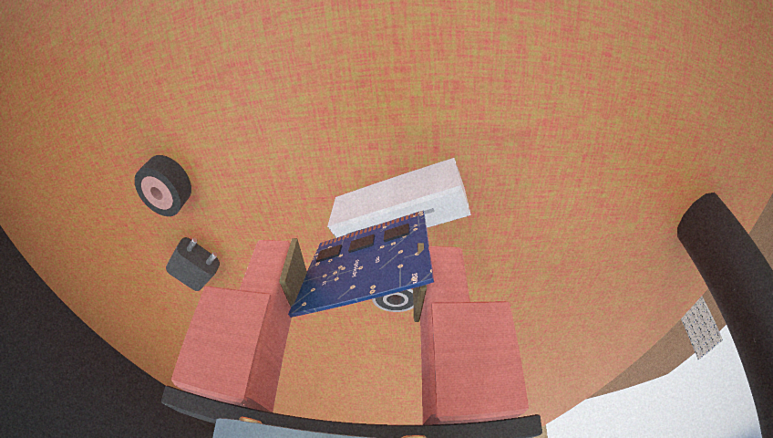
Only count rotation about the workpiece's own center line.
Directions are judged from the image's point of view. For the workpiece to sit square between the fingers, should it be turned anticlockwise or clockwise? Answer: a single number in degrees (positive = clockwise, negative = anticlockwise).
+22
